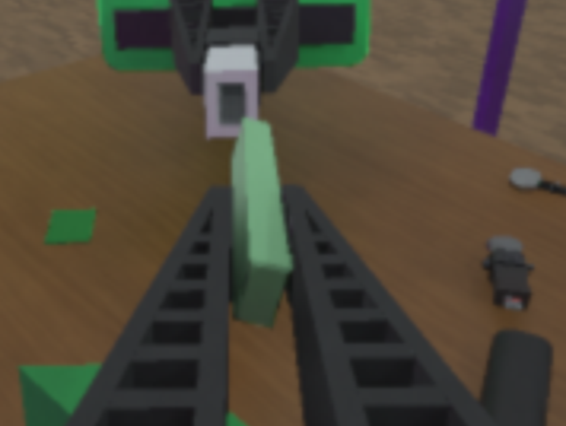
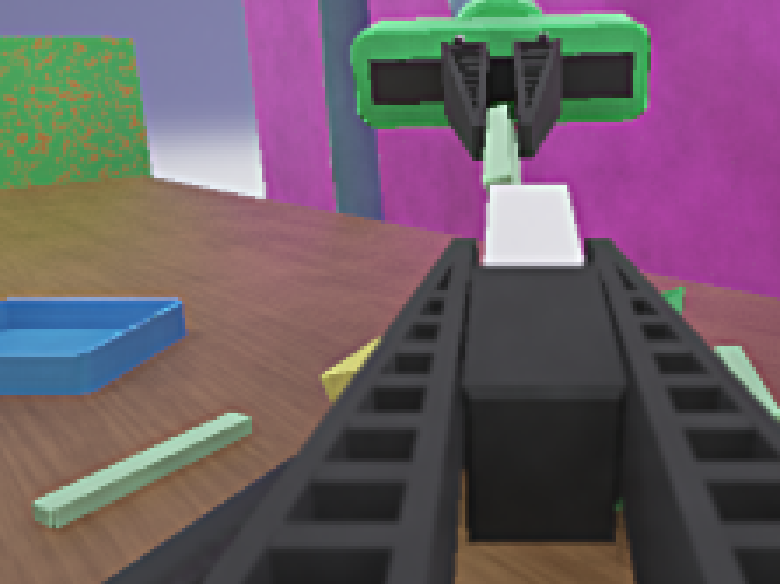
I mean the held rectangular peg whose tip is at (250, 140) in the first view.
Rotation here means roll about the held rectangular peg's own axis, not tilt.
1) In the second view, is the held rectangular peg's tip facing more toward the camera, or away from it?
toward

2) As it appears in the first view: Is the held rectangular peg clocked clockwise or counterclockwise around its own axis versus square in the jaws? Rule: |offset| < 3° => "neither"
clockwise
